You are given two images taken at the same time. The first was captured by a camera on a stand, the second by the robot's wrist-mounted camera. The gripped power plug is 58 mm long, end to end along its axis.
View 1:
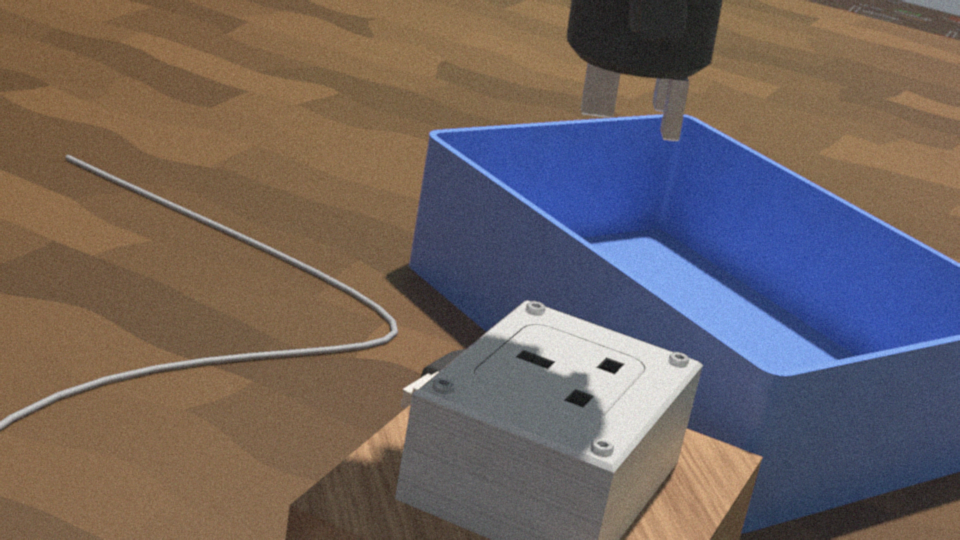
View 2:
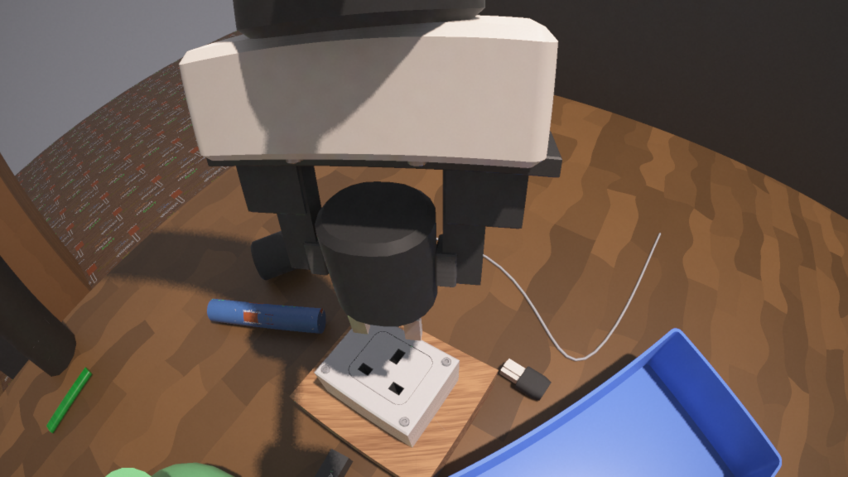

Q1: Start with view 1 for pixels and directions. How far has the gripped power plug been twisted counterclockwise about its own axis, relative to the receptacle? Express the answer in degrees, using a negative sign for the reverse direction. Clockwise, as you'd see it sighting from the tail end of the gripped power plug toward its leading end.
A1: +25
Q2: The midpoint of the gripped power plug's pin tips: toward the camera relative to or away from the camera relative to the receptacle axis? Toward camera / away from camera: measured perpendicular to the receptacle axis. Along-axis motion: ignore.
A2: away
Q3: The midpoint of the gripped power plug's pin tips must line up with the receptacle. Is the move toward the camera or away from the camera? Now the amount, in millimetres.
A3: 10.9 mm toward
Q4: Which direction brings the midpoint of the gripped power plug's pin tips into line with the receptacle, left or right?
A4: left
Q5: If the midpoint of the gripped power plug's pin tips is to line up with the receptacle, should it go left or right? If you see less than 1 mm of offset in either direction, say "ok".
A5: left
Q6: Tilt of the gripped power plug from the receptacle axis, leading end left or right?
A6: right
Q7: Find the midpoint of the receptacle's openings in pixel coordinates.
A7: (561, 369)
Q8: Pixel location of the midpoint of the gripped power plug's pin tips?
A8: (626, 117)
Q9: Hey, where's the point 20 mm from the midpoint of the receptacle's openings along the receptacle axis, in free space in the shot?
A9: (576, 300)
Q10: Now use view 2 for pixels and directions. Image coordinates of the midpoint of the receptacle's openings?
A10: (390, 366)
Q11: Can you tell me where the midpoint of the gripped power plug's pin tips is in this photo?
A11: (392, 314)
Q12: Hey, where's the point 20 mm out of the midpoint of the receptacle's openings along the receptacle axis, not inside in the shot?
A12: (385, 351)
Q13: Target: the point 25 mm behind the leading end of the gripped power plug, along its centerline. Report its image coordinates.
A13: (385, 276)
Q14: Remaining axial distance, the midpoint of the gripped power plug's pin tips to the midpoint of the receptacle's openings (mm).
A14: 66.5 mm
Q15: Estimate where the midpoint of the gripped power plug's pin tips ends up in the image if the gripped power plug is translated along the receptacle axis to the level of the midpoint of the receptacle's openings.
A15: (406, 375)
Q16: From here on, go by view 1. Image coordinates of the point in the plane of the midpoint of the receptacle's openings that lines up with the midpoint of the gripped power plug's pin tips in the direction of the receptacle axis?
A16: (576, 352)
